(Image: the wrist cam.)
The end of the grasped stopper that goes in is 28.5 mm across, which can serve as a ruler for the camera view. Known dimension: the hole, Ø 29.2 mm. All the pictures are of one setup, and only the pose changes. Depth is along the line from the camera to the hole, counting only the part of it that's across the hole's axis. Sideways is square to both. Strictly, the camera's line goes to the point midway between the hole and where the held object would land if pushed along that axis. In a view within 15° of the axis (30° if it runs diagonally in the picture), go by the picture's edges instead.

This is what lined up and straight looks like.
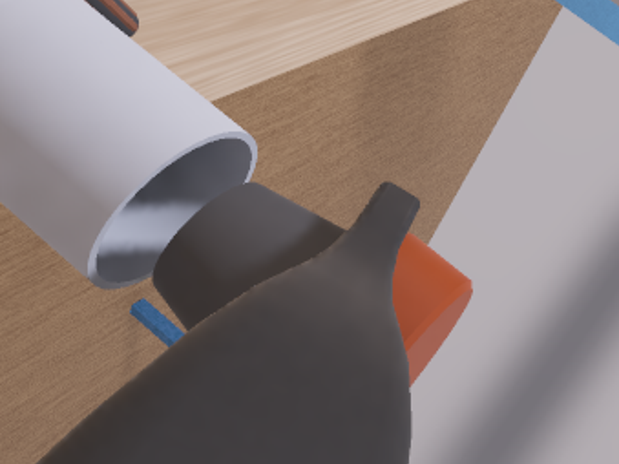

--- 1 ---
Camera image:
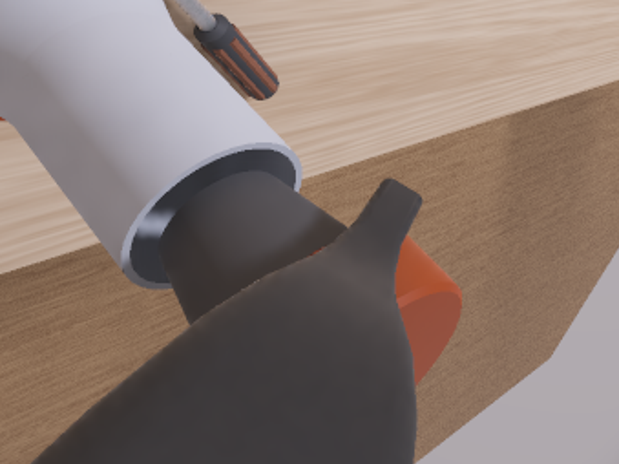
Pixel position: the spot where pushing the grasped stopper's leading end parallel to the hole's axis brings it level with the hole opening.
[219, 216]

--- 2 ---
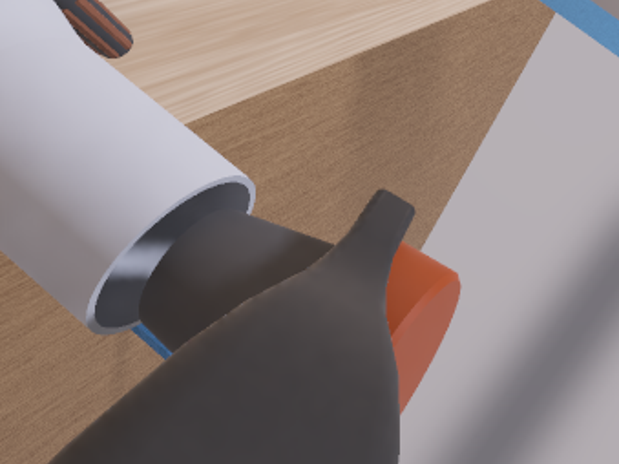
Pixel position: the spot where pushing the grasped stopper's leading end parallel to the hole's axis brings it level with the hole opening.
[178, 253]

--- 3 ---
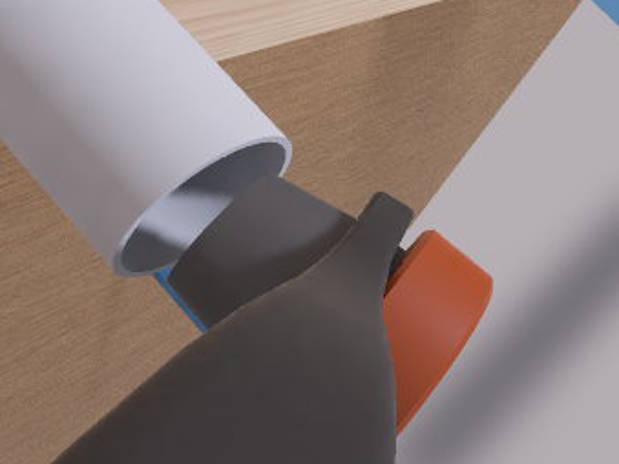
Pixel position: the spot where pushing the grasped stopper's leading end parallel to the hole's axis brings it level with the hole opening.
[200, 201]

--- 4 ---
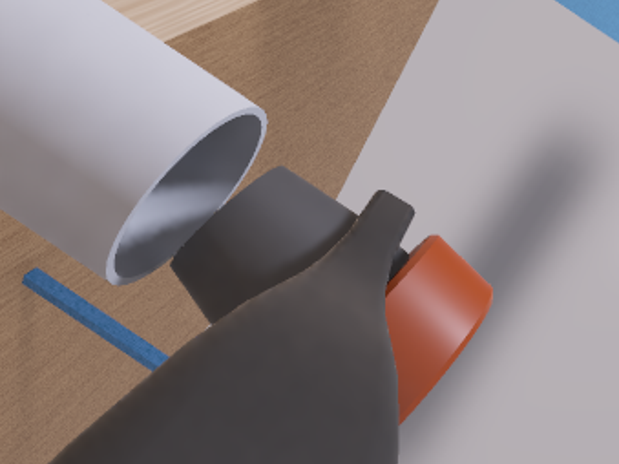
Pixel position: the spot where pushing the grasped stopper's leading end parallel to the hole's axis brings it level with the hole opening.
[203, 197]
